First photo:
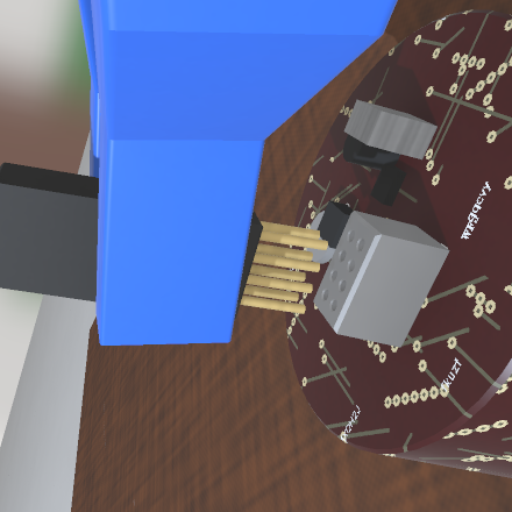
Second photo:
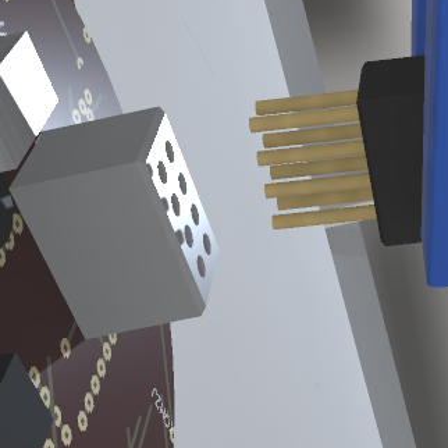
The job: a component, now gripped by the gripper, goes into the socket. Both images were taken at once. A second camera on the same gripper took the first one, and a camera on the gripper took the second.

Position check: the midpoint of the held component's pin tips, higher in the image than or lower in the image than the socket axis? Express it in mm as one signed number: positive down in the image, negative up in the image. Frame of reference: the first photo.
1.0

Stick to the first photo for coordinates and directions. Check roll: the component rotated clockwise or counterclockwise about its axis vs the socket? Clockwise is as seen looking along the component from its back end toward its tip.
clockwise

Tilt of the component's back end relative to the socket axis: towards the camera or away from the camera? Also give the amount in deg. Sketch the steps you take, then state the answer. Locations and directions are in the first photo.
If it were straight, the component would be seen about 64° from end-on
It's seen about 68° from end-on
Its back end leans 68 - 64 = 4° away from the camera, so its tip points towards the camera
=> 4 degrees away

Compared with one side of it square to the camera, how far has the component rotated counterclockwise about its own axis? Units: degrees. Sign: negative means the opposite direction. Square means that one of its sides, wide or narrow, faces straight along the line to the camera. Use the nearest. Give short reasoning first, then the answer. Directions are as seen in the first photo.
Across its tip, its midline runs from (299, 306) to (323, 237)
Square to the camera, that would run from (304, 311) to (316, 233)
So it's rolled about 25° clockwise
=> -25

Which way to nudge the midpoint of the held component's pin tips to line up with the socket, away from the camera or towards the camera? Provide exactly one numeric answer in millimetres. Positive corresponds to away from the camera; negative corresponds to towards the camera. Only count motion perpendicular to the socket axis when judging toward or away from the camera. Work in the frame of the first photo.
3.1

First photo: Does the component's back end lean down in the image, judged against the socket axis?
yes

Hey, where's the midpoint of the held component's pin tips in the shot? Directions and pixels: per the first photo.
(310, 272)

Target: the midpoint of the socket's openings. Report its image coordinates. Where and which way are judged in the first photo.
(342, 270)

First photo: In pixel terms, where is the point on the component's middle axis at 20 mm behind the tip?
(125, 243)

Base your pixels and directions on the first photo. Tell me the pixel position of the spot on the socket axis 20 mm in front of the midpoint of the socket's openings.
(172, 231)

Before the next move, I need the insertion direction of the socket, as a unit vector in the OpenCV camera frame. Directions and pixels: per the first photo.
[0.96, 0.21, 0.16]

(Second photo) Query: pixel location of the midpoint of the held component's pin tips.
(265, 166)

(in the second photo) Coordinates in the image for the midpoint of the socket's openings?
(185, 209)

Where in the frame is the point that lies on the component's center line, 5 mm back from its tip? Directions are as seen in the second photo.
(337, 158)

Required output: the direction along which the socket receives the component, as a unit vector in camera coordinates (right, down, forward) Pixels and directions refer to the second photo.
[-0.98, 0.20, 0.05]

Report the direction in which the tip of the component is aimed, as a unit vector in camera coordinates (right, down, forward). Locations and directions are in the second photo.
[-0.99, 0.11, 0.04]

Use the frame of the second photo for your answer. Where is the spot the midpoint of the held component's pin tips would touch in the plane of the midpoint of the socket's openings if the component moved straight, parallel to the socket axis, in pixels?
(192, 181)

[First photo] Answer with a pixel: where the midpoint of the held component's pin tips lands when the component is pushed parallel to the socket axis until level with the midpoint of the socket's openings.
(354, 282)

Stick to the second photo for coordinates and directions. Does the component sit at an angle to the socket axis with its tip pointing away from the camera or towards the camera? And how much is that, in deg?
0 degrees
